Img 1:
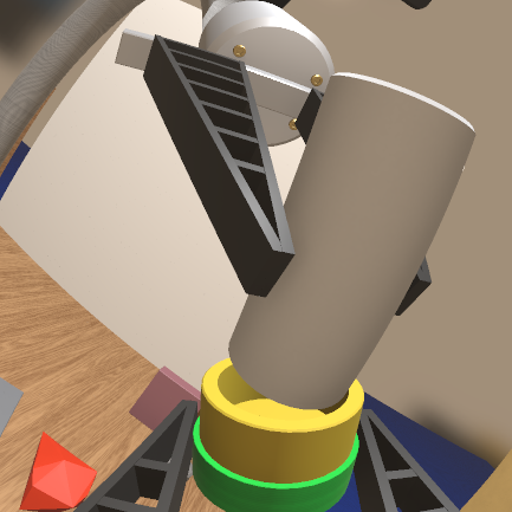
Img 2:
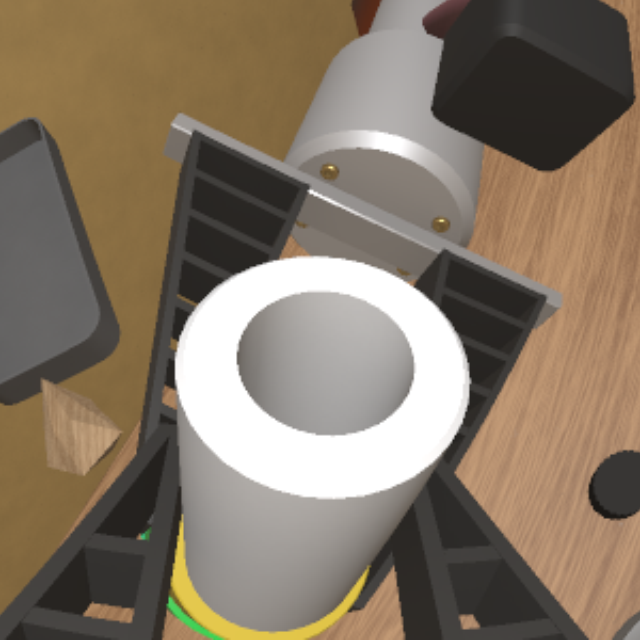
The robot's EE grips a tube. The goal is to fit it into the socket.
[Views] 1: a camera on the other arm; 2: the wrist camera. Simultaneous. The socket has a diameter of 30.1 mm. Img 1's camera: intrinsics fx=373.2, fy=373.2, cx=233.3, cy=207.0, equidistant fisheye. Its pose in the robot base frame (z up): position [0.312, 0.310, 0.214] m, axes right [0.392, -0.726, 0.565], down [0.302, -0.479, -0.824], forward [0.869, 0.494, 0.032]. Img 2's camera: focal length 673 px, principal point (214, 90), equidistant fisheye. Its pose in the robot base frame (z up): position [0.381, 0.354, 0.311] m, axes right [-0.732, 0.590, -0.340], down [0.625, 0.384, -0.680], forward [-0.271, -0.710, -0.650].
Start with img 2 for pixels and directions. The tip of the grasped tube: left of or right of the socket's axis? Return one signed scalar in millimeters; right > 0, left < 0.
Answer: -1.3

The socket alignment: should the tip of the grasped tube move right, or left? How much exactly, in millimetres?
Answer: Right, 1.3 mm

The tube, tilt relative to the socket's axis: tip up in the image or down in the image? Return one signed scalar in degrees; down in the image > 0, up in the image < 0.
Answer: 18

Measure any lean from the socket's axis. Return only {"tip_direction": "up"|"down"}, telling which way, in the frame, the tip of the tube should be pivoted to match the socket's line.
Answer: {"tip_direction": "up"}

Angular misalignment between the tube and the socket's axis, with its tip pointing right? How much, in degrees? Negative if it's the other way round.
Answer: 9

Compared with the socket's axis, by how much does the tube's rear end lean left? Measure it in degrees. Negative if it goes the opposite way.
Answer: 9

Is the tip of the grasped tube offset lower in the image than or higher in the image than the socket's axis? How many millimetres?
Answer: Lower, 0.5 mm
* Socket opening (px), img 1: (283, 384)
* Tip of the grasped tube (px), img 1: (290, 362)
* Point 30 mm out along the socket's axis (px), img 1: (297, 256)
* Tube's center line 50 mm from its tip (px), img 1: (386, 151)
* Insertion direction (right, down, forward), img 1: [-0.07, 1.00, 0.04]
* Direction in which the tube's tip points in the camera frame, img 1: [-0.31, 0.91, 0.28]
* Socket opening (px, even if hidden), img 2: (272, 548)
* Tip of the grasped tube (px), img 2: (273, 552)
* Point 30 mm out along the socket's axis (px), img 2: (329, 546)
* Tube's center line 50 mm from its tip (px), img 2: (313, 409)
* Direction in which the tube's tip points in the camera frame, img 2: [-0.02, 0.84, 0.54]
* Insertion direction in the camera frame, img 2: [-0.18, 0.62, 0.77]
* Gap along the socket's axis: 5.3 mm
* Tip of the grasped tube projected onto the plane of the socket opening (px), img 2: (265, 552)
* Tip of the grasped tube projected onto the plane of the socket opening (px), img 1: (287, 382)
